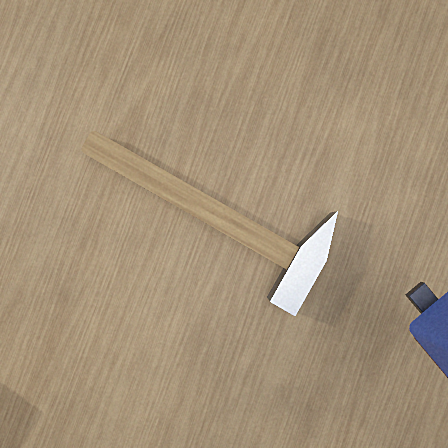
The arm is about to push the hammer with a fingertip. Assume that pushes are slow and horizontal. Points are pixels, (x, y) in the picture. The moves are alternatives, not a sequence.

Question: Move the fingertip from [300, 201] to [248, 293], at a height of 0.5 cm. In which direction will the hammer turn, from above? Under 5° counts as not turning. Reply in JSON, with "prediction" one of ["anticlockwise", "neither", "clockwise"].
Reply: {"prediction": "anticlockwise"}

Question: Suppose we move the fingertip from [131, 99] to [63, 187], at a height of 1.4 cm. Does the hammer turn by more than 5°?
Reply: Yes.

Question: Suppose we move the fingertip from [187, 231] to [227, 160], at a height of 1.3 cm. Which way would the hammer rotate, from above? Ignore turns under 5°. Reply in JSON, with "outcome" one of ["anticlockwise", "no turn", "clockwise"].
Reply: {"outcome": "clockwise"}

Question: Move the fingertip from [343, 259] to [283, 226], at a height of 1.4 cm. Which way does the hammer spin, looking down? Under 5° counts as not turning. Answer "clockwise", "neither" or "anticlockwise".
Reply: anticlockwise

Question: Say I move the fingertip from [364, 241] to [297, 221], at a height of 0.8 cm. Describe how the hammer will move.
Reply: It slides, and turns counterclockwise by about 40° (seen from above).
